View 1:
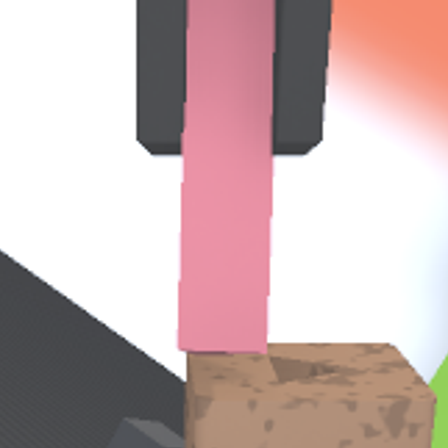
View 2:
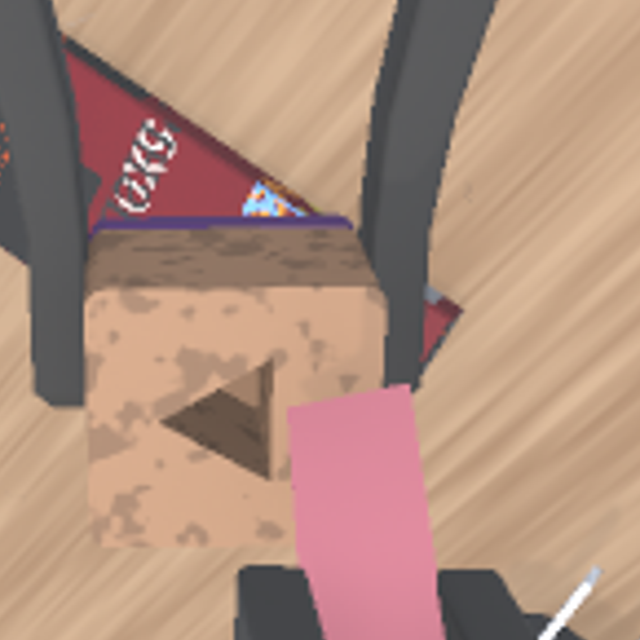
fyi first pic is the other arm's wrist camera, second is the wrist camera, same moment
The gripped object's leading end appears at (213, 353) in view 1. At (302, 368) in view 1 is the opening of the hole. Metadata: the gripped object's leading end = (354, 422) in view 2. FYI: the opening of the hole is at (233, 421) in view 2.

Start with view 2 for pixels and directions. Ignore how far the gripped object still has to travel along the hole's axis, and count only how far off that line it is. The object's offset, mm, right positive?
10.9 mm
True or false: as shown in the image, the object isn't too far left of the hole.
True
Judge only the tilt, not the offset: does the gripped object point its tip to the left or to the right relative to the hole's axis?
Right
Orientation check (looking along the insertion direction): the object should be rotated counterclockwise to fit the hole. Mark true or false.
True
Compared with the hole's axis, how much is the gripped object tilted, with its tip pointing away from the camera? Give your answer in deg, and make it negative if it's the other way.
-17.8
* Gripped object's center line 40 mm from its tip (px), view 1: (224, 17)
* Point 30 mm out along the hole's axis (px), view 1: (318, 113)
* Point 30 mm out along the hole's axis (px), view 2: (254, 555)
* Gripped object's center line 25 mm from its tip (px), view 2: (375, 613)
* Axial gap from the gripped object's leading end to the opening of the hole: 2.2 mm
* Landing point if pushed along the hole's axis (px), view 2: (351, 414)
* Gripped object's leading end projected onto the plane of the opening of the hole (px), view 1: (213, 370)
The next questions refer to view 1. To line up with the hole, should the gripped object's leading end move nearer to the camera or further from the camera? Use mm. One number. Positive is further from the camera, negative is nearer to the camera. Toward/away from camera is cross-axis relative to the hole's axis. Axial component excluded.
+1.8
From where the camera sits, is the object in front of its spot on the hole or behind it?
in front
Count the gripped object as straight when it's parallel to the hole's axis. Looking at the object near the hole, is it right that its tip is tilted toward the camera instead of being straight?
Yes
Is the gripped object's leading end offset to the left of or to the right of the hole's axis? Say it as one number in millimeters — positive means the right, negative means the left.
-10.9
